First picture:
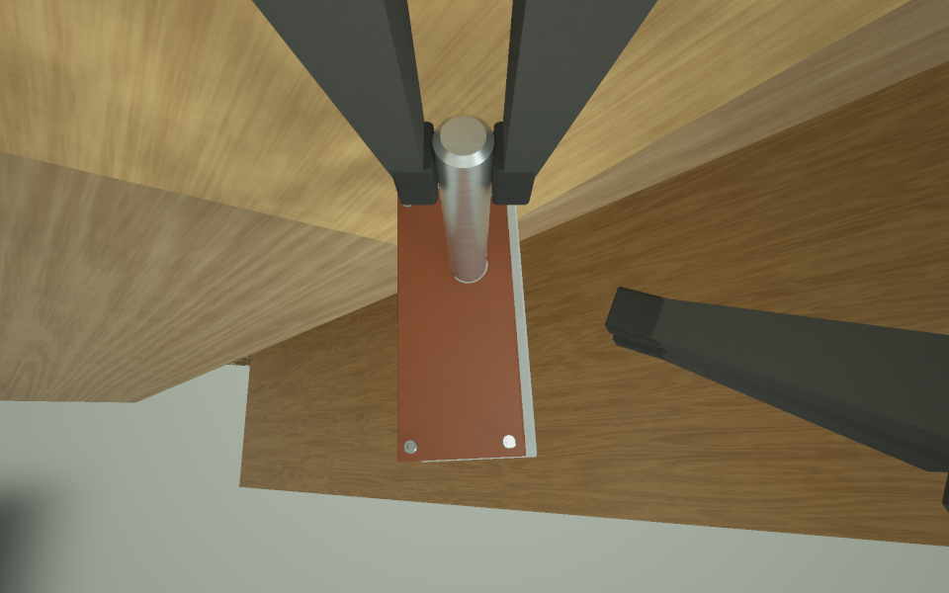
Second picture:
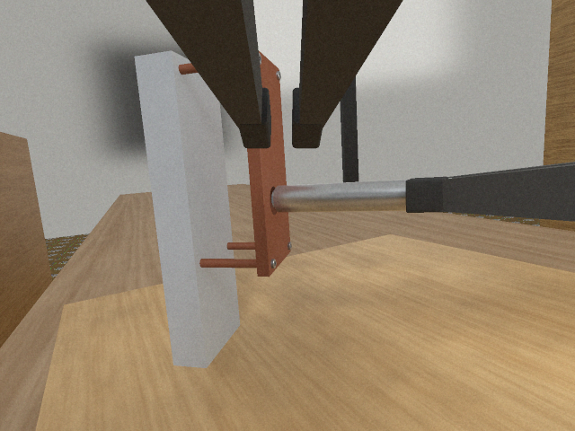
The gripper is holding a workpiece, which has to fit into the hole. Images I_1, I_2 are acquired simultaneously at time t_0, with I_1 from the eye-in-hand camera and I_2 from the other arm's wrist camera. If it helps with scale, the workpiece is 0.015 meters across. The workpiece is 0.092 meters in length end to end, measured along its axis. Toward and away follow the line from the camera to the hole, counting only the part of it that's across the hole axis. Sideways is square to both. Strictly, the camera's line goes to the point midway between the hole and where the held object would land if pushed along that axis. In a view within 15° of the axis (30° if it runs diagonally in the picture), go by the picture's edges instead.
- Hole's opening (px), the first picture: (469, 265)
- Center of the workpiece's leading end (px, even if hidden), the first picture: (468, 266)
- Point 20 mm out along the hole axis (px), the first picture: (460, 247)
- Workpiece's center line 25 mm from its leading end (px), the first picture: (467, 243)
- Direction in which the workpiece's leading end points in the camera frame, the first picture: [0.00, 0.28, 0.96]
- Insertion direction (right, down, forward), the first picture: [0.16, 0.28, 0.95]
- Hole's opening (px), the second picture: (274, 200)
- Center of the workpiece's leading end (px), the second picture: (275, 199)
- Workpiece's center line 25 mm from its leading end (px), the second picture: (318, 197)
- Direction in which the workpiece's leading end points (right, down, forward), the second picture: [-0.92, 0.01, 0.39]
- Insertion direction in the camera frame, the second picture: [-0.97, 0.02, 0.24]
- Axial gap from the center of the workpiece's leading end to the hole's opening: 1.0 mm
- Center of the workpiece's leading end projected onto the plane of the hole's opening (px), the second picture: (274, 199)
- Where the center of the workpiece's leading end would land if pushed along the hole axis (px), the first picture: (468, 267)
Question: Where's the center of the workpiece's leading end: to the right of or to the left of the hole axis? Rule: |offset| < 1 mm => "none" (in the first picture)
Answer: none
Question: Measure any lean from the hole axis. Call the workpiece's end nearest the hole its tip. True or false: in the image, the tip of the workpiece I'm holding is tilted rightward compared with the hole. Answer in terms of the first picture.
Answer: False
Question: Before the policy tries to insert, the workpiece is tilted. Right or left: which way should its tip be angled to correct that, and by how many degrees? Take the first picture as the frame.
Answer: Right, 8.2 degrees
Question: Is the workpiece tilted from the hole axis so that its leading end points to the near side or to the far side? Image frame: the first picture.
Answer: Far side
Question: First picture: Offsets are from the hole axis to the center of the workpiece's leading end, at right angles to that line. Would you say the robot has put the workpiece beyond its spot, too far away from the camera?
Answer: No
